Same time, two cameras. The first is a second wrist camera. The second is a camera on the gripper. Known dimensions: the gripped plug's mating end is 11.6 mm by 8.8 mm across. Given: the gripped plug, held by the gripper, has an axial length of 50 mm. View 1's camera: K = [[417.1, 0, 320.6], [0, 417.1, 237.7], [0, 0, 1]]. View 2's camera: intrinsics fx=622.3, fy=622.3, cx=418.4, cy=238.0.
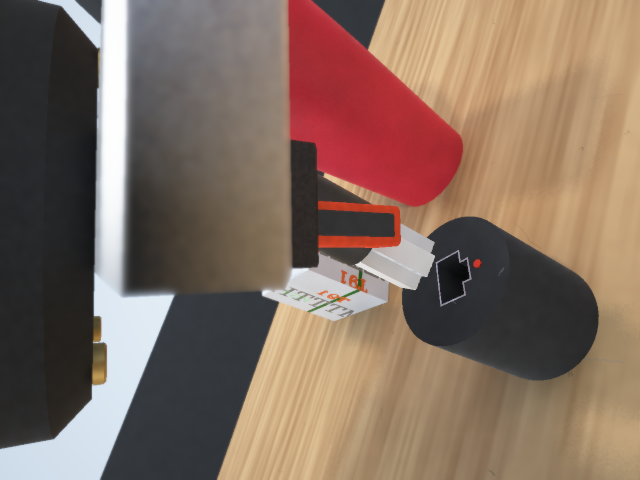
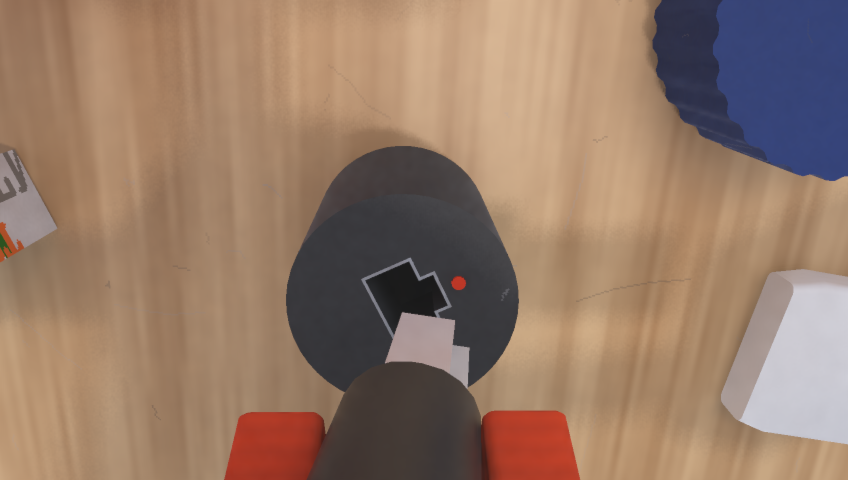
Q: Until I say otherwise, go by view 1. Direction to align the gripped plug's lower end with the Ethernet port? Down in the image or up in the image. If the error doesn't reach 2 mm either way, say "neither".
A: neither
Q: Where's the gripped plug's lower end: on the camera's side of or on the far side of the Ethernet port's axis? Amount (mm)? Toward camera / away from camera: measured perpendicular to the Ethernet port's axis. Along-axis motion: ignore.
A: 2.6 mm to the camera's side
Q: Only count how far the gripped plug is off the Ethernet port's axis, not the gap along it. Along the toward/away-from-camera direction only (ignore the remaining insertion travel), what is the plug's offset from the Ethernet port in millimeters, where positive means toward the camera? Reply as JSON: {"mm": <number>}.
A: {"mm": 2.6}
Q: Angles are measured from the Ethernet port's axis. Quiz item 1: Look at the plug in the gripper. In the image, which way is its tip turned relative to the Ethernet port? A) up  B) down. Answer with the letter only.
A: B
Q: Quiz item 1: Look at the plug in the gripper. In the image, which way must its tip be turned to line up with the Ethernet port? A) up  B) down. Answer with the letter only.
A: A
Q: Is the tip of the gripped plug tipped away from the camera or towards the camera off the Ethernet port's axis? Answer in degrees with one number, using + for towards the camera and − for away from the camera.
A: 8.0
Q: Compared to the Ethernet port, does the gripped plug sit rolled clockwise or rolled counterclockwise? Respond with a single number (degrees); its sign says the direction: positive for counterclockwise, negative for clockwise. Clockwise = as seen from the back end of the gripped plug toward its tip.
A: -31.2
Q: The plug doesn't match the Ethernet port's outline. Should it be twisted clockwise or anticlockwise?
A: anticlockwise
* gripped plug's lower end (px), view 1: (417, 265)
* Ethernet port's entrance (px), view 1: (449, 277)
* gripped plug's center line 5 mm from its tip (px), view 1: (400, 256)
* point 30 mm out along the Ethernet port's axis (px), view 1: (353, 232)
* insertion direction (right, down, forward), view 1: [0.83, 0.37, 0.43]
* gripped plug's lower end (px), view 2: (423, 358)
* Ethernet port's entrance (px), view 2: (404, 305)
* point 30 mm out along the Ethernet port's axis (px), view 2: (405, 435)
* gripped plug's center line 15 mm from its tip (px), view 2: (409, 421)
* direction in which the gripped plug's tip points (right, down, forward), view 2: [0.10, -0.25, 0.96]
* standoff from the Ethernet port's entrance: 12.6 mm
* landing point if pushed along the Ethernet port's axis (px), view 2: (420, 314)
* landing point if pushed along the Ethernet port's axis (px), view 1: (455, 283)
